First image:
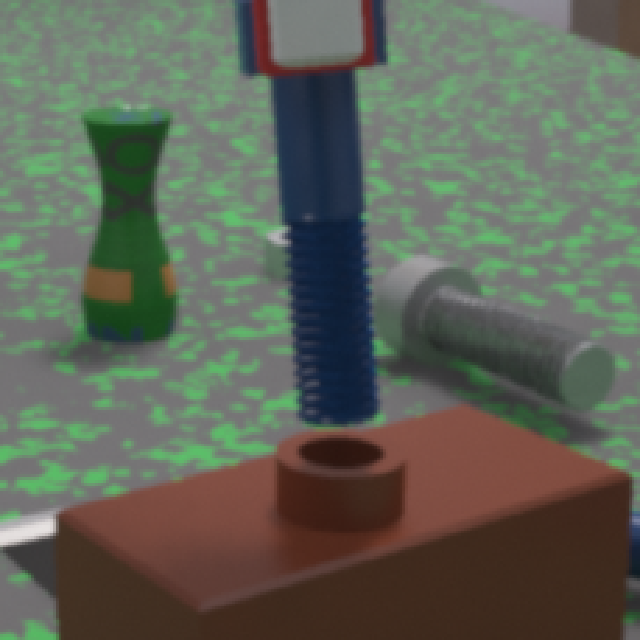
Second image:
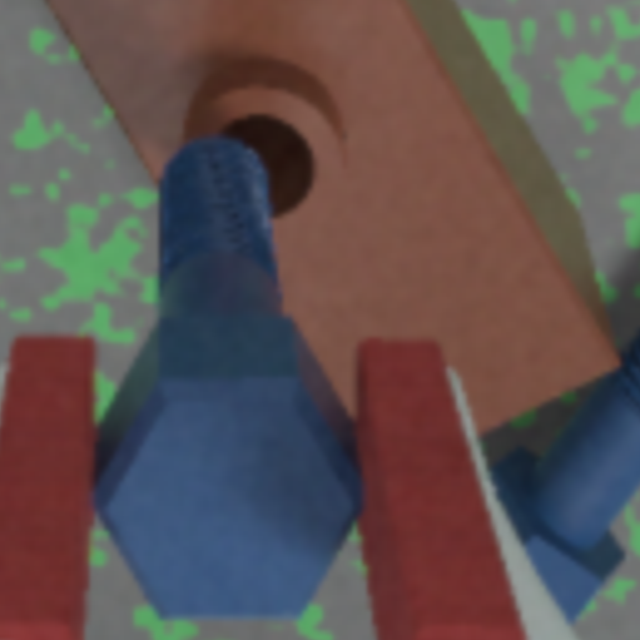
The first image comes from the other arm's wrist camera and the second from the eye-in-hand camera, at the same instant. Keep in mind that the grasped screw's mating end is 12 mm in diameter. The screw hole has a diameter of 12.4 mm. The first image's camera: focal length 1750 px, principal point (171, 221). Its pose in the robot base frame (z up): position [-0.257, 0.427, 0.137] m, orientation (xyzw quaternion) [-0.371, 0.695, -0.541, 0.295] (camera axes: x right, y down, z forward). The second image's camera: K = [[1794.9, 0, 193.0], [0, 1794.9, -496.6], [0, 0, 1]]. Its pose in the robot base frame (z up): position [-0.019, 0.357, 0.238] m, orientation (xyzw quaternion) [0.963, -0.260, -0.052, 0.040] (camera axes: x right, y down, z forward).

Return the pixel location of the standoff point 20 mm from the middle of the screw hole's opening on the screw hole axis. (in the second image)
(251, 260)

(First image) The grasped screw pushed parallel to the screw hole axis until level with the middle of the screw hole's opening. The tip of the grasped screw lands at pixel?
(338, 465)

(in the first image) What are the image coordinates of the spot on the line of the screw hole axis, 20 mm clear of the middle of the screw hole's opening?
(343, 317)

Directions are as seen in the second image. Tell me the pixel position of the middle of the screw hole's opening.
(260, 167)

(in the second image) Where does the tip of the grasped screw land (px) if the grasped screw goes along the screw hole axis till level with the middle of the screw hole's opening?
(217, 156)

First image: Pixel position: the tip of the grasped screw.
(339, 415)

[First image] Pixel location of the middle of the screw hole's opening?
(340, 452)

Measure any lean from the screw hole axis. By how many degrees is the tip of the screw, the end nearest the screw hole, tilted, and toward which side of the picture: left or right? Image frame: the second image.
5° to the left

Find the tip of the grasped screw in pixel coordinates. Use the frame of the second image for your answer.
(212, 187)

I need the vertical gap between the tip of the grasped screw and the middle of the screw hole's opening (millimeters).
7.3

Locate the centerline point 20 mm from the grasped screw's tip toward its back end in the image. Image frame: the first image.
(328, 274)

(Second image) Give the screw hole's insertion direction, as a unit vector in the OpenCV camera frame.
[0.08, -0.10, 0.99]

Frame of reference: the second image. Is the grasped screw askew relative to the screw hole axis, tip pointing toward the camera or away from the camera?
away
